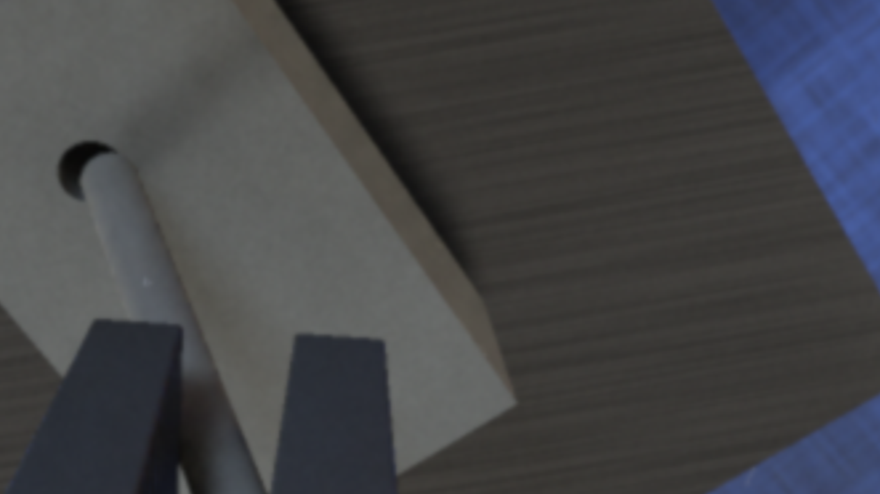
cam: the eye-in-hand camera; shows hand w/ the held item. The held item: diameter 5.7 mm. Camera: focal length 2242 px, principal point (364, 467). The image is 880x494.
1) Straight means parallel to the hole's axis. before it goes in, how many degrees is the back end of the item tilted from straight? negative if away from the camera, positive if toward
-2.7°

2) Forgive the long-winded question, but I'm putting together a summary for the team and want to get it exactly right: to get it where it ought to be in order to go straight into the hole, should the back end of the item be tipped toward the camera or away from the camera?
Toward

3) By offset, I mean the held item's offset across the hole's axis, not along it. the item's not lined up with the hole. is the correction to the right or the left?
to the left

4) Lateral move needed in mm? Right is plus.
-1.9 mm

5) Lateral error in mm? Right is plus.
1.9 mm

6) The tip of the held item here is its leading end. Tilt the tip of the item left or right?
Right

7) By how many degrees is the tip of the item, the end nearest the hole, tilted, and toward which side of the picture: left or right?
9.0° to the left
